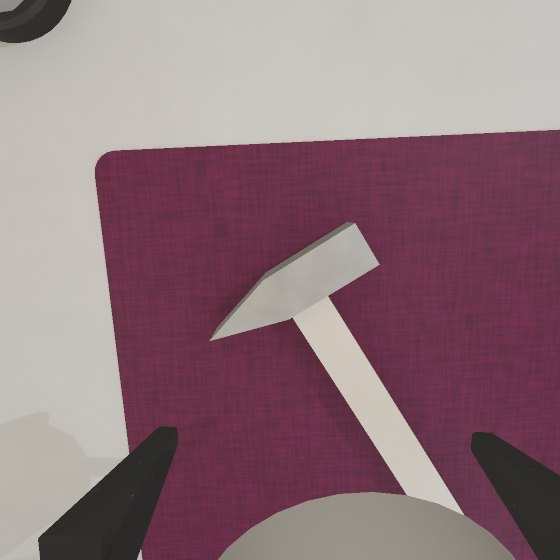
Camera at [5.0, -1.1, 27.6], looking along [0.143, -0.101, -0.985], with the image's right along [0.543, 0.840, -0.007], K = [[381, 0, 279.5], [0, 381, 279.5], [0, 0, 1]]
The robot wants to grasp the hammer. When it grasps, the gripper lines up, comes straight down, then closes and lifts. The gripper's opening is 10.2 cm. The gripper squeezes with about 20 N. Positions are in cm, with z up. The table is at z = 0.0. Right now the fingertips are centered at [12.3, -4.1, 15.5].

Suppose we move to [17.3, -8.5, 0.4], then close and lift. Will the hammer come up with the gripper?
No.

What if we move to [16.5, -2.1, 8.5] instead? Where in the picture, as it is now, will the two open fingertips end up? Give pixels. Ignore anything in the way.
[289, 402] and [478, 405]

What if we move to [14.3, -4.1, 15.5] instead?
[210, 479] and [498, 484]

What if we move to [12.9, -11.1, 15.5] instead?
[33, 540] and [309, 546]

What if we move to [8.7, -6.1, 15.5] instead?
[68, 384] and [368, 389]
